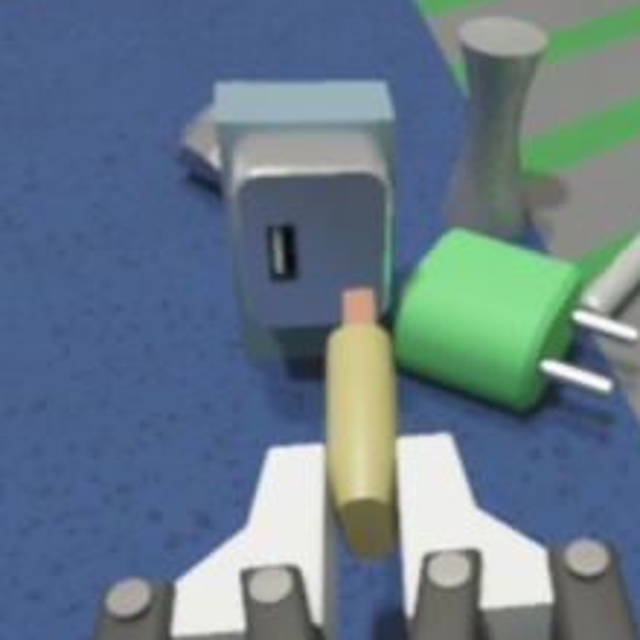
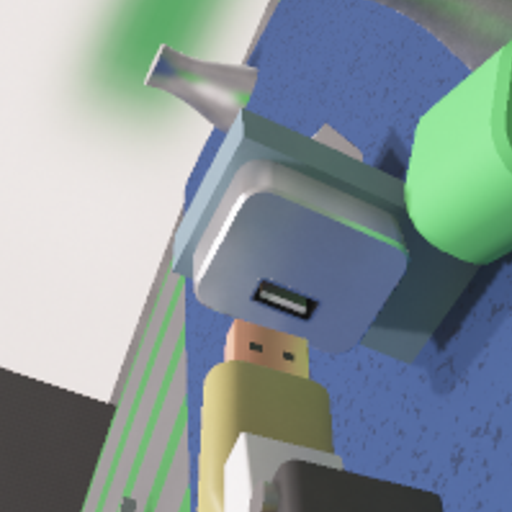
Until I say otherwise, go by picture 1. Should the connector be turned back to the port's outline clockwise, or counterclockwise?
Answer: clockwise
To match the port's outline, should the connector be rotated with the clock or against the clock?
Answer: with
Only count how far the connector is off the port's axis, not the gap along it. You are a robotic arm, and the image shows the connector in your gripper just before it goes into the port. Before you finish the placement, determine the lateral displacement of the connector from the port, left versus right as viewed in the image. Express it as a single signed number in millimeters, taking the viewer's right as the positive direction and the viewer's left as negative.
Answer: +12.0 mm
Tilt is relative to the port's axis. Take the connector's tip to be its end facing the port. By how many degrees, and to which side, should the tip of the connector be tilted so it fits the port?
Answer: 5° to the left
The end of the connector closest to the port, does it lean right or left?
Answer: It leans right.
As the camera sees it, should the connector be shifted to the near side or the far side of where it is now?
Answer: the far side
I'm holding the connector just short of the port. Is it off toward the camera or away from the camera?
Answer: It's off toward the camera.
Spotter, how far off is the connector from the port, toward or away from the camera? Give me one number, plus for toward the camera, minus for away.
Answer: +10.8 mm
